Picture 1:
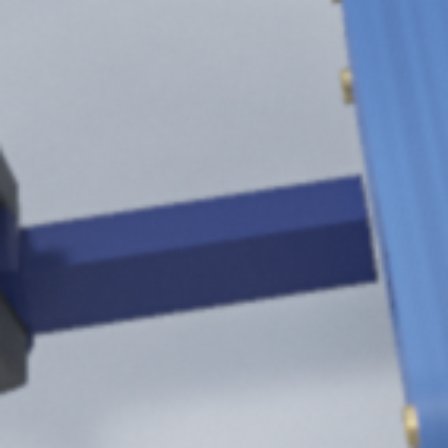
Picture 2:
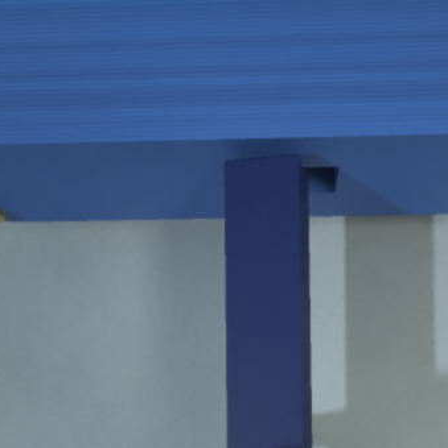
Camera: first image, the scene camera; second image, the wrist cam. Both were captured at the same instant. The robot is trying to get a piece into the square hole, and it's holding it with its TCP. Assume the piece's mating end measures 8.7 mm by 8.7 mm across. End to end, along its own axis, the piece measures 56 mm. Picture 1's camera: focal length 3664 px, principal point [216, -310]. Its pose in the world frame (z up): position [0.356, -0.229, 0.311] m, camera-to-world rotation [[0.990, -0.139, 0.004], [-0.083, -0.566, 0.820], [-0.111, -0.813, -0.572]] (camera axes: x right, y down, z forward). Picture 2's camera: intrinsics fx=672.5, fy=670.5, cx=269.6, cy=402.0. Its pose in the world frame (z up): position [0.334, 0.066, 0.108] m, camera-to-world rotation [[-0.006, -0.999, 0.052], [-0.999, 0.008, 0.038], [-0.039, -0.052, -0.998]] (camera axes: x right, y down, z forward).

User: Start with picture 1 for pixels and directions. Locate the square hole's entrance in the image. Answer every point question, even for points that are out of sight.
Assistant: [391, 296]

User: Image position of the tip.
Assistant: [370, 227]

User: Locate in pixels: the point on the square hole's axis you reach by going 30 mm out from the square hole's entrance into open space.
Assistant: [123, 334]

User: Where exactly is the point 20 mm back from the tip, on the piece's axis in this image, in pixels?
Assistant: [192, 255]

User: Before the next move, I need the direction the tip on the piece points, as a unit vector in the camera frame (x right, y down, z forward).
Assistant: [0.99, -0.15, 0.00]

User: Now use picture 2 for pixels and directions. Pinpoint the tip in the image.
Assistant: [268, 170]

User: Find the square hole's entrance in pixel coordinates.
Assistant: [302, 181]

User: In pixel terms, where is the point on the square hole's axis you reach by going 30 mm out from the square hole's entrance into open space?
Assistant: [304, 409]

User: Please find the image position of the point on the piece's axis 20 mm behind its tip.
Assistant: [270, 334]

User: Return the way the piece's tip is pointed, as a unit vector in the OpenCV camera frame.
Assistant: [-0.01, -1.00, 0.04]

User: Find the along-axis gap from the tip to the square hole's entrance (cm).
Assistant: 0.1

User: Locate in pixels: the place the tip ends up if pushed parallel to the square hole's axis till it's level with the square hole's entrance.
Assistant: [268, 160]

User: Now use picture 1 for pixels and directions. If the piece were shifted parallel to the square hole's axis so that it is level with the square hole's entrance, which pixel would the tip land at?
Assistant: [381, 226]

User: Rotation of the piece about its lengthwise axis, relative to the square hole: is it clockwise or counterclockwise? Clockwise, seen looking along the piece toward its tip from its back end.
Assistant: counterclockwise

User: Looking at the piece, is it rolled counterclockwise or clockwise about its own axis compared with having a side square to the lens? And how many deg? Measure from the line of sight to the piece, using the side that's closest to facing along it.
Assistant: 35° clockwise

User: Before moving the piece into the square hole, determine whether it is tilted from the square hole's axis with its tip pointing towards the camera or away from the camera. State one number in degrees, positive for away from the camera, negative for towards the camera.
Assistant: 0

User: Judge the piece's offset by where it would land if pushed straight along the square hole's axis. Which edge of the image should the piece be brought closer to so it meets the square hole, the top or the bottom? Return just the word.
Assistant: bottom

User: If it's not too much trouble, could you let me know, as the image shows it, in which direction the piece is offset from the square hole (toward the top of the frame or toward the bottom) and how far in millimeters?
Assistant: Toward the top of the frame, 8 mm

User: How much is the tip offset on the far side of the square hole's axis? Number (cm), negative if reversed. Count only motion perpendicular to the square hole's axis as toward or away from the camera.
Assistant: -0.2
